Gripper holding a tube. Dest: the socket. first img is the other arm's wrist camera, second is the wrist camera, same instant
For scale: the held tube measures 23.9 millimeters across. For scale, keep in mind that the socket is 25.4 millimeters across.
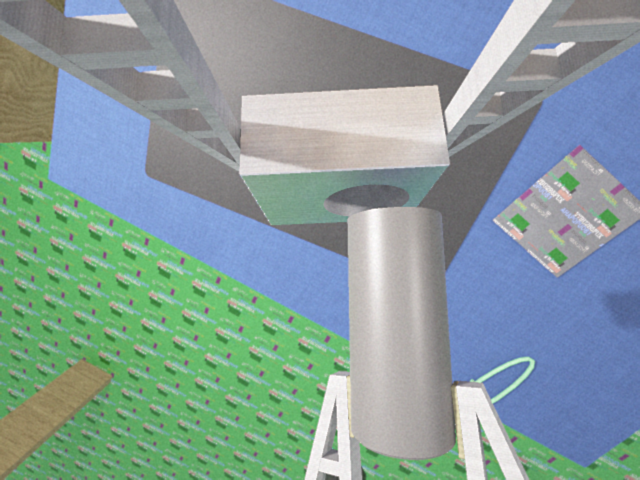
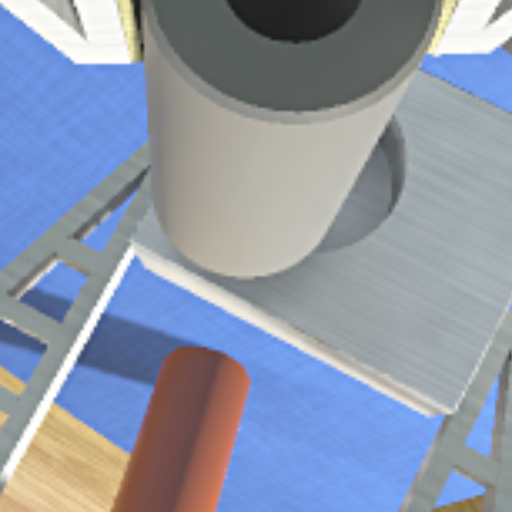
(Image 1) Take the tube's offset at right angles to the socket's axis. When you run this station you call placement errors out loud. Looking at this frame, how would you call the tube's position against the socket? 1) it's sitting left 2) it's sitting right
2
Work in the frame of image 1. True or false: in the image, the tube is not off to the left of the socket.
True
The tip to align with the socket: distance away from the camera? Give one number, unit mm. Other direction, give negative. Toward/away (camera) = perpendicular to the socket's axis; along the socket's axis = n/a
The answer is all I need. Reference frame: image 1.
8
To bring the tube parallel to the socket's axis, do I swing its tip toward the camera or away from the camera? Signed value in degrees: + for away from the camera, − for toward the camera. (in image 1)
5
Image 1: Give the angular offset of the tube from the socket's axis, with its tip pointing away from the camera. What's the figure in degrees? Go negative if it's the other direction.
-5
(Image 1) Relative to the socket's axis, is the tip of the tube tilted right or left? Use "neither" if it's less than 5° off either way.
neither
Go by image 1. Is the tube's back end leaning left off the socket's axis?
yes
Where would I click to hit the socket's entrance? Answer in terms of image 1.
(365, 202)
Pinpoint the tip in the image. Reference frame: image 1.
(393, 218)
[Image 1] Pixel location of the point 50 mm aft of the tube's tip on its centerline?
(401, 423)
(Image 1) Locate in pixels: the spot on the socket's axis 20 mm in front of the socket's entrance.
(371, 268)
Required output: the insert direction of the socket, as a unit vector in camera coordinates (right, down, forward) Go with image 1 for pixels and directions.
[-0.04, -0.97, 0.25]
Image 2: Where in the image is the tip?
(244, 186)
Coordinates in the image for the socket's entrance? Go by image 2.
(312, 160)
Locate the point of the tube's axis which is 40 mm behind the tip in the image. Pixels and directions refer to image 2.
(276, 45)
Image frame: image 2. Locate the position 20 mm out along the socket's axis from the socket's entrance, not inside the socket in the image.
(322, 114)
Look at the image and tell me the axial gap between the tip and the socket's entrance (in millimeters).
8 mm
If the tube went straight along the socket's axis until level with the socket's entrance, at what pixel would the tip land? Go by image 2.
(245, 201)
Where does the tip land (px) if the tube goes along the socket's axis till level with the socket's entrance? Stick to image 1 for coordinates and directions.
(390, 189)
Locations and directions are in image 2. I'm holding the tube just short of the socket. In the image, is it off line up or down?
down
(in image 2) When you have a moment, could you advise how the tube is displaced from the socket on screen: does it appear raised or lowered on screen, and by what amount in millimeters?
Lowered, 5 mm
